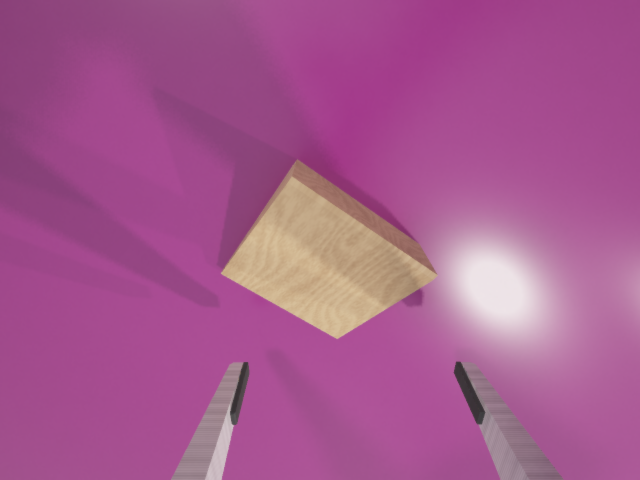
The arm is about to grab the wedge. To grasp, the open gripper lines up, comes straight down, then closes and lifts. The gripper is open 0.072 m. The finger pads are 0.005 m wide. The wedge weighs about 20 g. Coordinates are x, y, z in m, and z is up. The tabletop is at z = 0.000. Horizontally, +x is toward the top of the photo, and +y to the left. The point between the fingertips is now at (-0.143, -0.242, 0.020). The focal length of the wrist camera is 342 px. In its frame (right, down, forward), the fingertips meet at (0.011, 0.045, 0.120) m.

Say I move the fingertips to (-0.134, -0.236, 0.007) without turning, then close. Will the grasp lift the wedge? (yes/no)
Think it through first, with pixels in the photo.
Open fingertips: (239, 323) and (431, 322)
Their height above the table: 0.007 m
Way in: clear.
The fingers overlap it by 0.002 m from their tips.
They meet a corner or a slope.
That's too steep for friction to hold.
Answer: no
